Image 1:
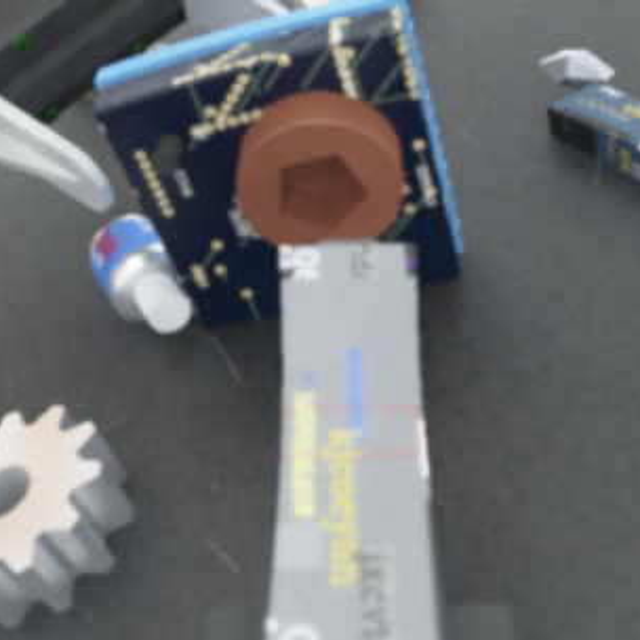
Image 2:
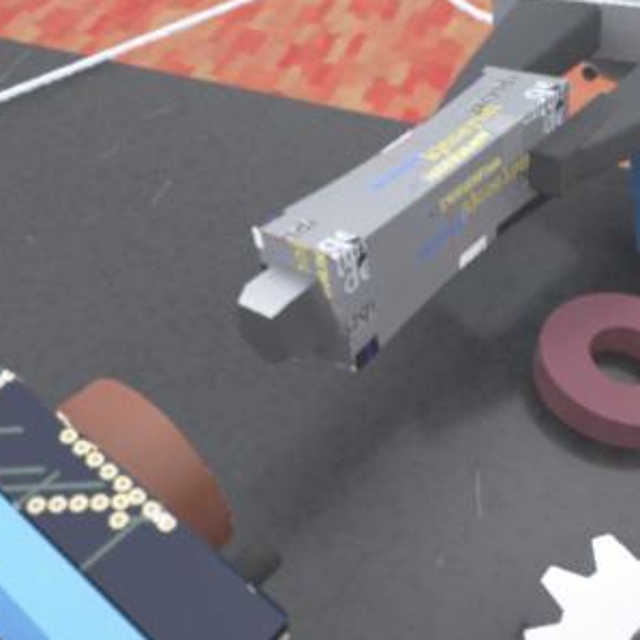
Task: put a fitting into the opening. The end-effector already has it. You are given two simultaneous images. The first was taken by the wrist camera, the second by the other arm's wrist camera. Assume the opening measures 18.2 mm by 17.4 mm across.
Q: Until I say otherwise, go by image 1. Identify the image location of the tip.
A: x=348, y=265
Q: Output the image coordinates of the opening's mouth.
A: x=319, y=192
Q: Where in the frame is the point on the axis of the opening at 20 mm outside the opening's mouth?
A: x=319, y=251
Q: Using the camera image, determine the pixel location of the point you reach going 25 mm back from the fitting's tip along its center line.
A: x=351, y=366
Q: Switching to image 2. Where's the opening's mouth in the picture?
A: x=161, y=462
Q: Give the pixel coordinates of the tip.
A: x=261, y=335
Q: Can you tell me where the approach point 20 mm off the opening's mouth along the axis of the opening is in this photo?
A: x=251, y=388
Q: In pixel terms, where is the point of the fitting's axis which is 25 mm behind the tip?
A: x=353, y=264
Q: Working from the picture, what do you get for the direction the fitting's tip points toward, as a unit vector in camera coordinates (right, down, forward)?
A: [-0.67, 0.56, -0.49]
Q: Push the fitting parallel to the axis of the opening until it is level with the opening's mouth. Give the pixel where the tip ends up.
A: x=135, y=434
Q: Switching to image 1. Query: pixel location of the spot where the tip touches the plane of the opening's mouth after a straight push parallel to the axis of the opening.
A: x=346, y=177
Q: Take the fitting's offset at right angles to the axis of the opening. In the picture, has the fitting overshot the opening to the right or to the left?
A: It has overshot to the right.
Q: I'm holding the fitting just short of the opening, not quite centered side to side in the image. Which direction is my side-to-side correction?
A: Leftward.
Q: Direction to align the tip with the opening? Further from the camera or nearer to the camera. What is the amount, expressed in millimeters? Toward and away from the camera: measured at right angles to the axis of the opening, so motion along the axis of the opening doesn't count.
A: Further, 3.4 mm
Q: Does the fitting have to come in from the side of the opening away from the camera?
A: No
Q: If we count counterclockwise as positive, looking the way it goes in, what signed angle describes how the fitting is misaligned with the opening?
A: -13°
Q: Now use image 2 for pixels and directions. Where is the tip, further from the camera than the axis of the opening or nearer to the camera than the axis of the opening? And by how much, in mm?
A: Further, 1.4 mm
